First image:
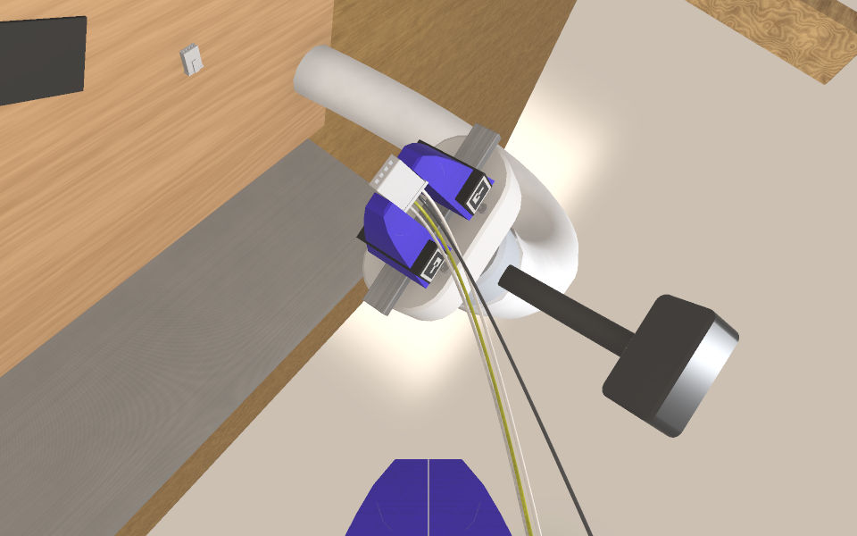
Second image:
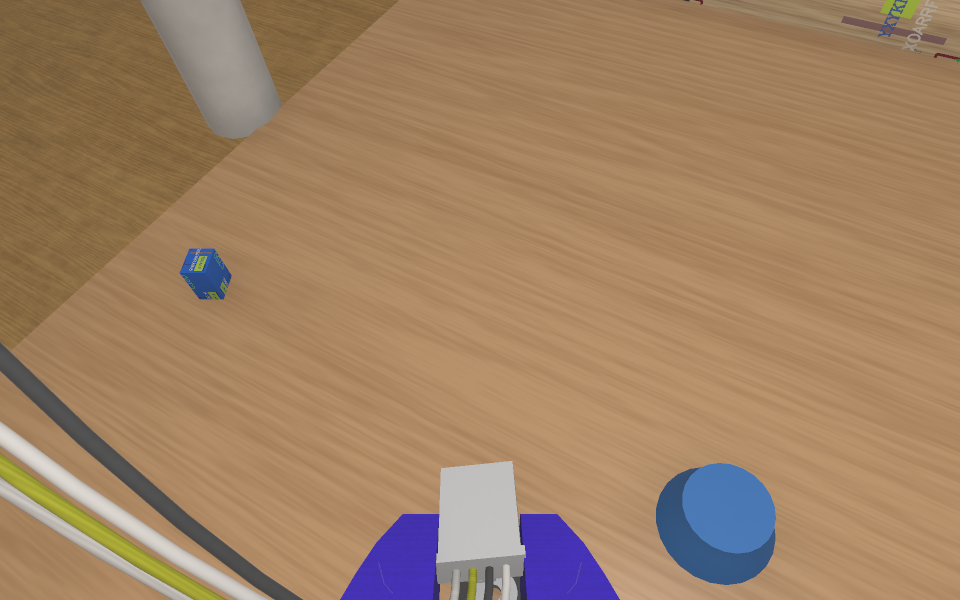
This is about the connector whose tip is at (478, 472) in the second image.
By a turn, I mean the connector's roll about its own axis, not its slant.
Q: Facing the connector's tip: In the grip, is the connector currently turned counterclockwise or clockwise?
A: clockwise
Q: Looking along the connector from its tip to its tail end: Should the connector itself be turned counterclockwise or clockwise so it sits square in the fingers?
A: counterclockwise
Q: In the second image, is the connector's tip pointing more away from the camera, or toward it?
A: away
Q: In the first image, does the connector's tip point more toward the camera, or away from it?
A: toward
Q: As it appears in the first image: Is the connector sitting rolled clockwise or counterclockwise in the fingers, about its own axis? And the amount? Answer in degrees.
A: 7° clockwise
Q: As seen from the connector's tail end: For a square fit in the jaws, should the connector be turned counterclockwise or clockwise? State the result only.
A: clockwise
